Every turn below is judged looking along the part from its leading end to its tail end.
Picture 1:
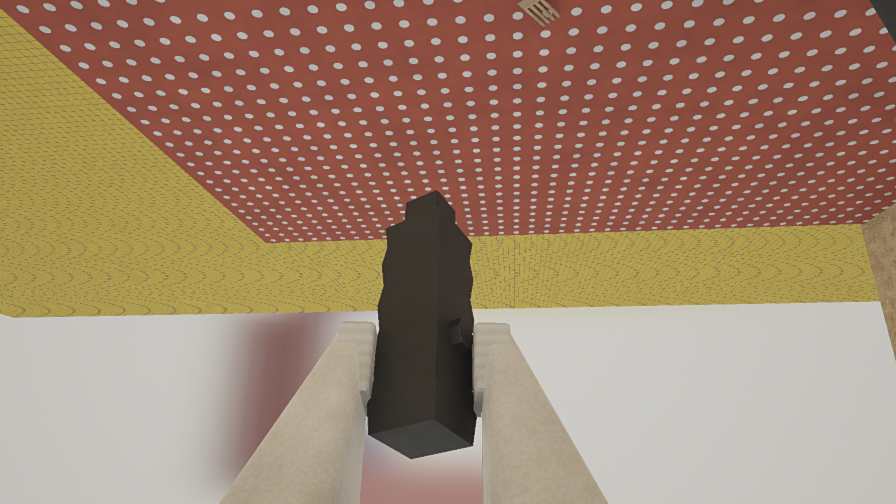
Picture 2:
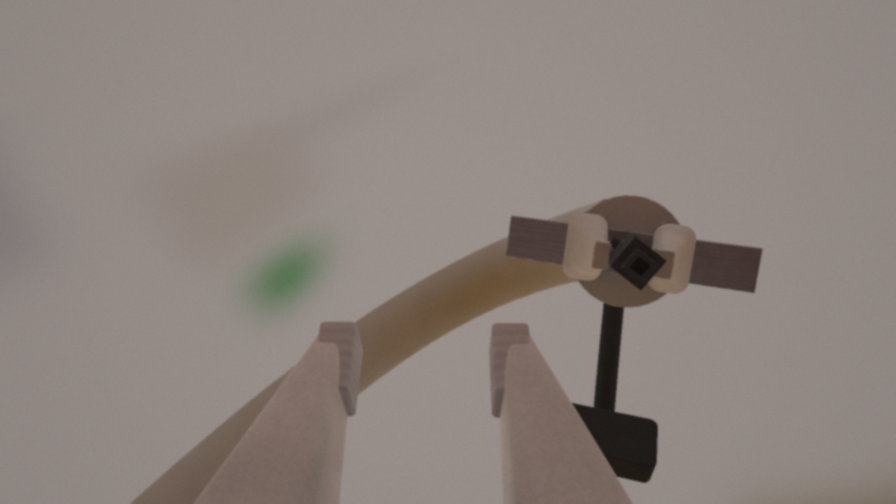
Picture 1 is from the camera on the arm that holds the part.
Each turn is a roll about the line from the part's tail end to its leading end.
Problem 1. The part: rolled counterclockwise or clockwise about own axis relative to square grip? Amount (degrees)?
31° clockwise
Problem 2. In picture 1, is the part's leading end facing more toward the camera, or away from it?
away
